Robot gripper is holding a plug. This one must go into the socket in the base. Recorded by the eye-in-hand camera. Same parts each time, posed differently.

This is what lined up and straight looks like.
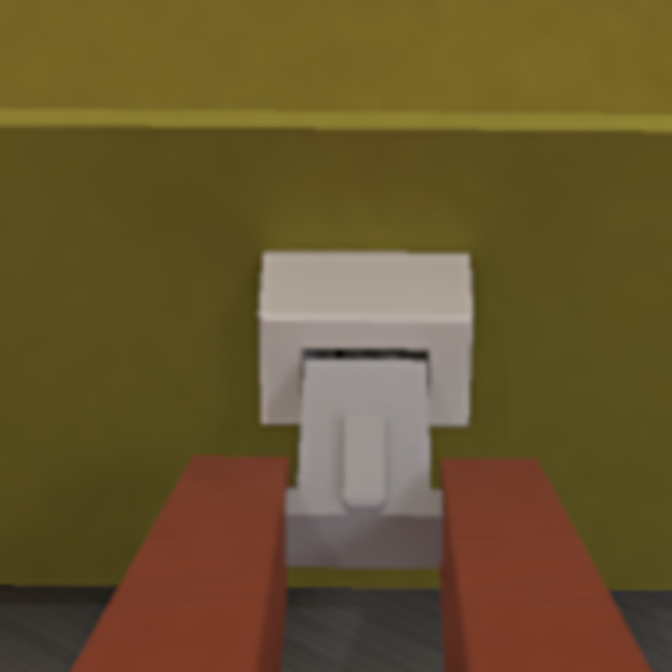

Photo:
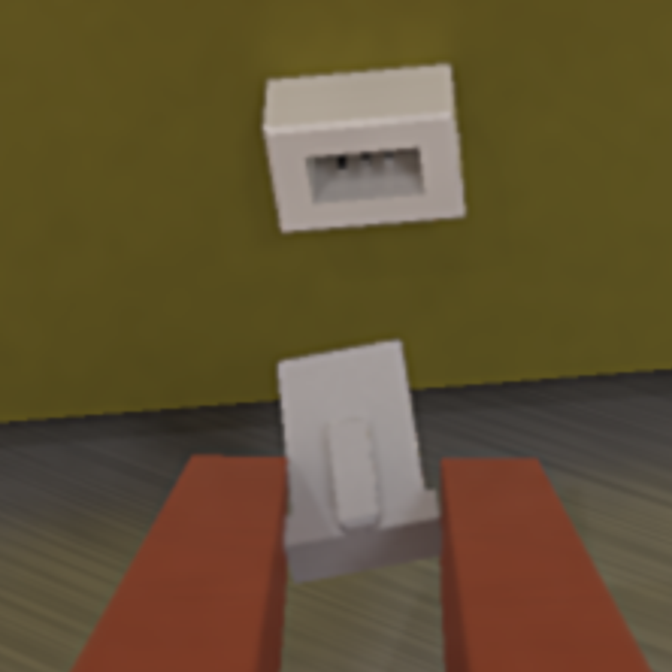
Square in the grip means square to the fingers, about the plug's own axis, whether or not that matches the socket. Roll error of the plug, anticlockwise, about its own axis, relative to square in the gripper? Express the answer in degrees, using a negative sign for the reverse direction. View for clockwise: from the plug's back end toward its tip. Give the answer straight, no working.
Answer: 7
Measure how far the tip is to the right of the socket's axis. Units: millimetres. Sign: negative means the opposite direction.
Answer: -2
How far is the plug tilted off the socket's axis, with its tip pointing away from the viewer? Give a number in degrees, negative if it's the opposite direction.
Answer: -11
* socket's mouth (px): [365, 175]

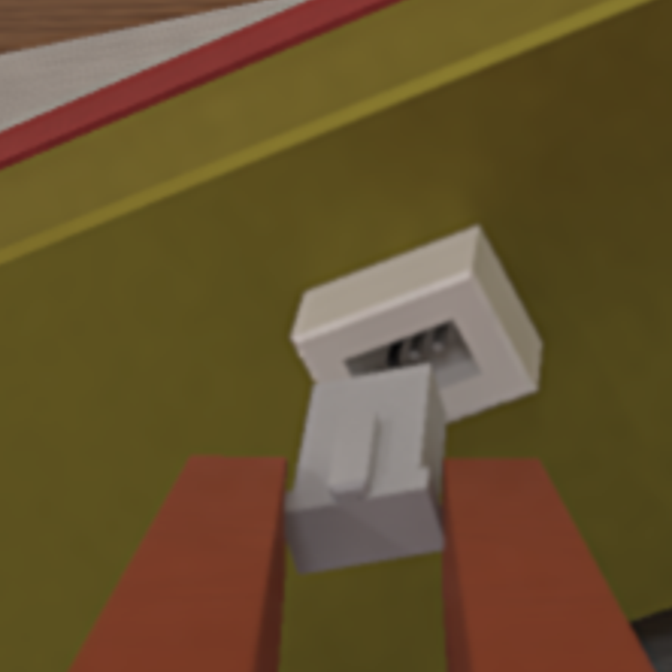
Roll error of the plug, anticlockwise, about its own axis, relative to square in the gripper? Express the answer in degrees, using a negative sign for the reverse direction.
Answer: 16
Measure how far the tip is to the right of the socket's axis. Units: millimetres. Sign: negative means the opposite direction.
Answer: -2
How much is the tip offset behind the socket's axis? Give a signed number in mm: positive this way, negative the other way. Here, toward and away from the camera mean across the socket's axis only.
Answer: 0
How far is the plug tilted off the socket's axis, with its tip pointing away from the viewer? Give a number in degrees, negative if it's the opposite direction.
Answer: -1
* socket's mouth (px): [412, 367]

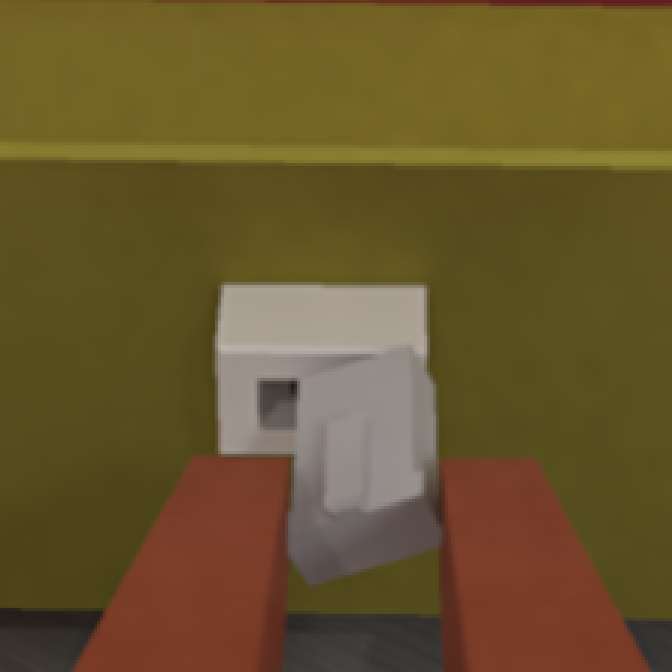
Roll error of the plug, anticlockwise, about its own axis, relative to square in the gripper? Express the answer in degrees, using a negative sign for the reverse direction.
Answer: 24
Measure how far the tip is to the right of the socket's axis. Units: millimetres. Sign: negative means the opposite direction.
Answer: 3
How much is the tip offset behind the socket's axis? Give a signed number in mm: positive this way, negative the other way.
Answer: -4
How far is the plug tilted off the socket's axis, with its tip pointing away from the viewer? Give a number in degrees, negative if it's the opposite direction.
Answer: 0
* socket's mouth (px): [321, 405]

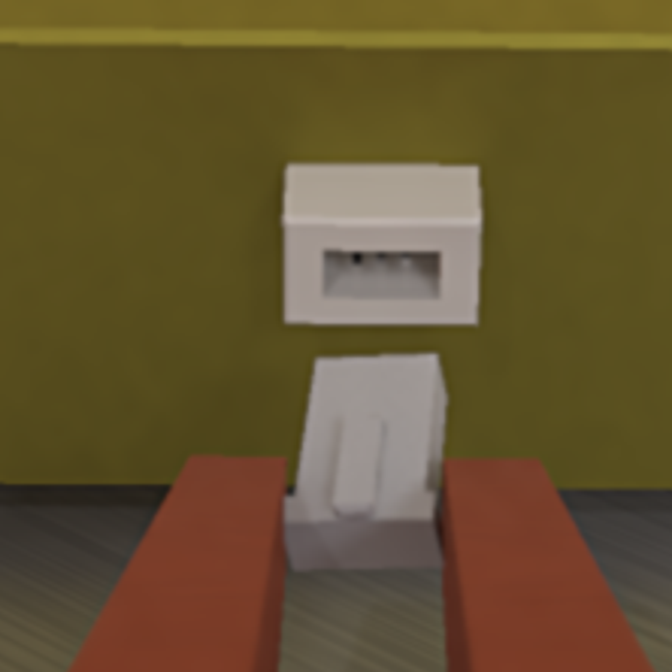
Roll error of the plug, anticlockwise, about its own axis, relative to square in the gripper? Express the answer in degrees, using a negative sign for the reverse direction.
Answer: 10
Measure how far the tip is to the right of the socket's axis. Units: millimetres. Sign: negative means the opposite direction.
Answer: 0
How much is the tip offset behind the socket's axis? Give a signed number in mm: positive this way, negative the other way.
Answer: -2
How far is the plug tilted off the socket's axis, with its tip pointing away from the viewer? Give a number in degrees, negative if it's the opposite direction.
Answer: -4
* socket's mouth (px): [381, 275]
